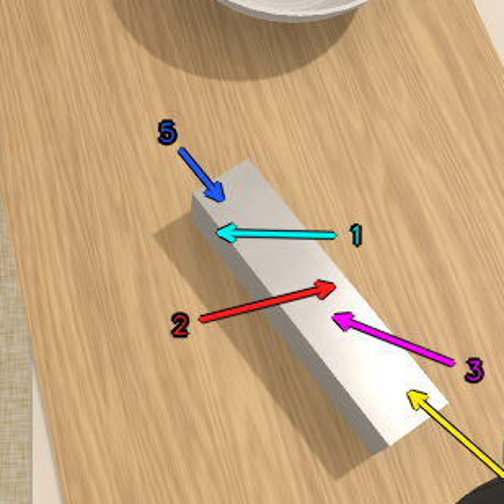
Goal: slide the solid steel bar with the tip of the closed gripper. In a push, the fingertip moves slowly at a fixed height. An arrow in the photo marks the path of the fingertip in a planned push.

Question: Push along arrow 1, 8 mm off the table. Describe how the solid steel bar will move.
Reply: It slides, and turns counterclockwise by about 25° (seen from above).
